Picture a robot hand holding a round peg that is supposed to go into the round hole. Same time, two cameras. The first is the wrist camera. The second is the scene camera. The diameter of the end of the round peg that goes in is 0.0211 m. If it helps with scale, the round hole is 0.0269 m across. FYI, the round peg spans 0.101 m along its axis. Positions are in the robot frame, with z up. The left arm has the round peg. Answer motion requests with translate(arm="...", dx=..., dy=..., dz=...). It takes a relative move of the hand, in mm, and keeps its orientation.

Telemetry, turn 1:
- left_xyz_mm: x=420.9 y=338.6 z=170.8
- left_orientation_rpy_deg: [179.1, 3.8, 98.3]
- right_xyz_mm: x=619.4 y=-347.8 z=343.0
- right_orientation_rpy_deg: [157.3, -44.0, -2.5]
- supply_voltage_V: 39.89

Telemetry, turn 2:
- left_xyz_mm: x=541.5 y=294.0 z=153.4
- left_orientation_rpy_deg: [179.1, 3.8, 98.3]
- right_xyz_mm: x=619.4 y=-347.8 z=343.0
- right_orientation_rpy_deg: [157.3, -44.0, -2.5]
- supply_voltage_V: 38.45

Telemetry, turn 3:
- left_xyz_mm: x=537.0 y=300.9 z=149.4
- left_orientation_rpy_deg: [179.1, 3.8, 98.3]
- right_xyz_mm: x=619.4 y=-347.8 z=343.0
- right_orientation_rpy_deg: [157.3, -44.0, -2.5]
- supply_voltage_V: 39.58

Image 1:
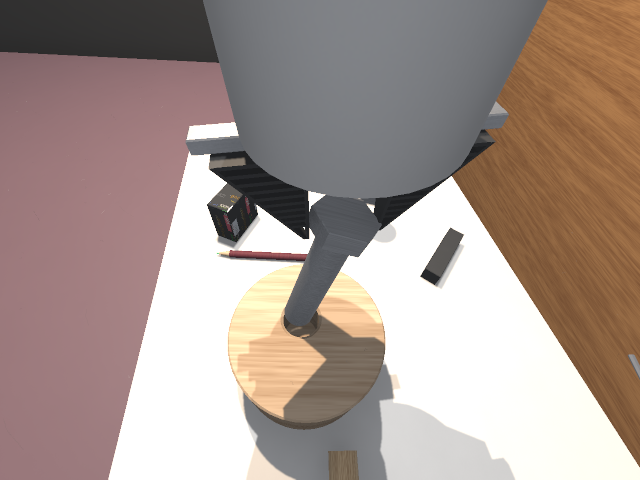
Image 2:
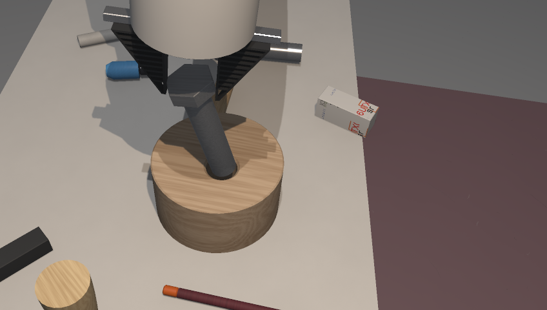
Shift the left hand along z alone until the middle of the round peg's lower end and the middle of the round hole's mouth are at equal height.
translate(arm="left", dx=0.0, dy=0.0, dz=-3.7)
